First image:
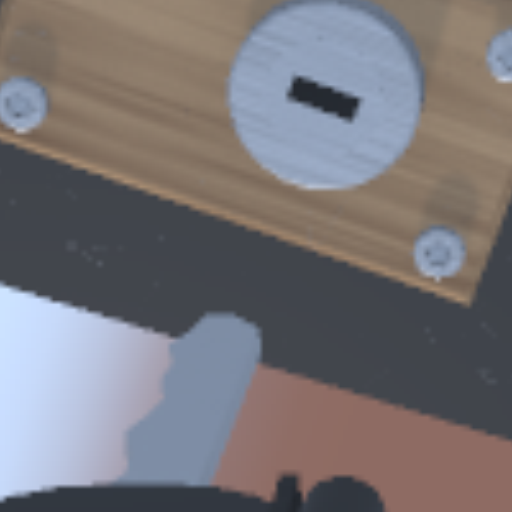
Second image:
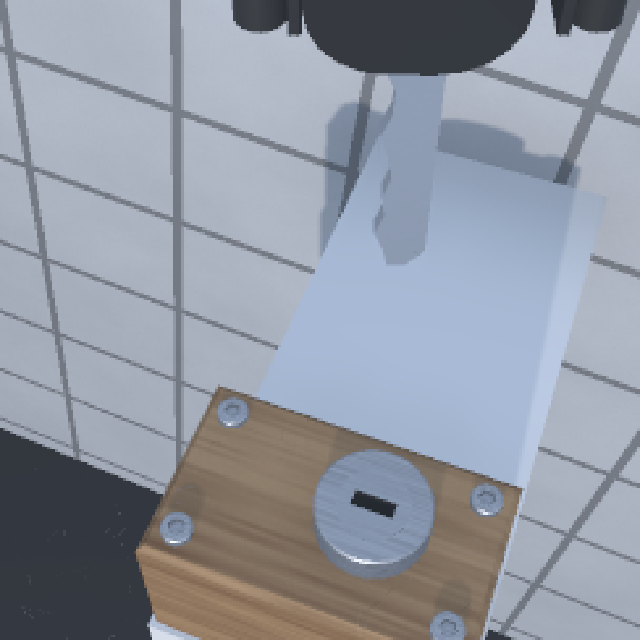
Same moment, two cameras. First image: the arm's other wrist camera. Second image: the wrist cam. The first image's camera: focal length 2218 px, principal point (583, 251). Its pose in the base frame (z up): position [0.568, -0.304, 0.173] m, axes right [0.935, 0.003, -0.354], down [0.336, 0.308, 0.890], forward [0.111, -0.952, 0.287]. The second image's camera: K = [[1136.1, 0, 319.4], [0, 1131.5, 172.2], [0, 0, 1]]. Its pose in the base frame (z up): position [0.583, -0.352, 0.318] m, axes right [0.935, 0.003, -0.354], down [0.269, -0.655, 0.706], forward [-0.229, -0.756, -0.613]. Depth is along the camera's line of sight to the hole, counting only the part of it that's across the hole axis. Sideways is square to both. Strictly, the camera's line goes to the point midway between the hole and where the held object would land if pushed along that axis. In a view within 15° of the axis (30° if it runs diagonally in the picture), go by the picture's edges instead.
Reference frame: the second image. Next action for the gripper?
Turn the grasped item 20.7° clockwise, as seen from its rear end. Move the grasped item 1 mm away from the camera. Then slide it straight in.
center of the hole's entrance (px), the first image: (323, 98)
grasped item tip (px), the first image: (220, 328)
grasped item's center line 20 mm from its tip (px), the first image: (175, 428)
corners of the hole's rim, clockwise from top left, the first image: (294, 74), (361, 98), (353, 122), (286, 98)
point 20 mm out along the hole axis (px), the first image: (302, 147)
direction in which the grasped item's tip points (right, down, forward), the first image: [0.00, -0.31, 0.95]
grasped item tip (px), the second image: (394, 258)
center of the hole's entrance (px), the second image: (374, 504)
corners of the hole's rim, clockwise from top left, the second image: (355, 489), (397, 504), (392, 518), (350, 503)
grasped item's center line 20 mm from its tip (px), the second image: (404, 150)
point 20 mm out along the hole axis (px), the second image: (379, 449)
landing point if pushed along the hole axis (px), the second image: (372, 507)
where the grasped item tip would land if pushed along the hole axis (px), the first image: (321, 103)
